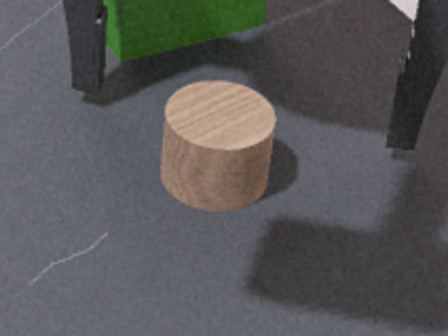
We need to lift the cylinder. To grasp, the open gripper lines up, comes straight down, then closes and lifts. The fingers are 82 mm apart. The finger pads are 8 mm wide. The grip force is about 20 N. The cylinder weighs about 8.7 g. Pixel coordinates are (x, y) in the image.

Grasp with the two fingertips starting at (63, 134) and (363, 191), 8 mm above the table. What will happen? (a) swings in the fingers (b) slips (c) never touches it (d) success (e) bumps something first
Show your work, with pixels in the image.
Way in: clear.
The fingers overlap it by 13 mm from their tips.
Width at the pads: 28 mm
Once gripped, the pads press on it about 5° from head-on.
Weight: about 8.7 g
Center of mass: (217, 145), 5 mm horizontally from the middle of where it's gripped
The pads can hold that.
Answer: d
